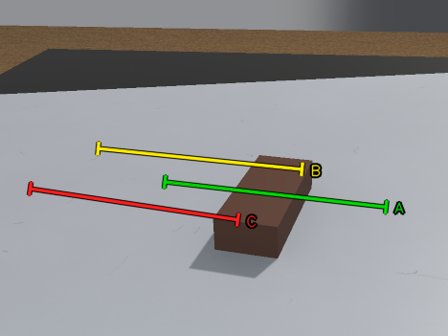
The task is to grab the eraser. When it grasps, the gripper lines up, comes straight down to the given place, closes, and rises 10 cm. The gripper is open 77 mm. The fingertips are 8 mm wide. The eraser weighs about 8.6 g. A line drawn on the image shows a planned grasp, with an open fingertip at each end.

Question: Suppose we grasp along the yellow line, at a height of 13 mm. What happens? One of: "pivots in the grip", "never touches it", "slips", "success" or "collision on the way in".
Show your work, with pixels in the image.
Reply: Open fingertips: [98, 148] and [301, 169]
Way in: clear.
Between the pads: nothing. They close 2 mm short of it.
Answer: never touches it
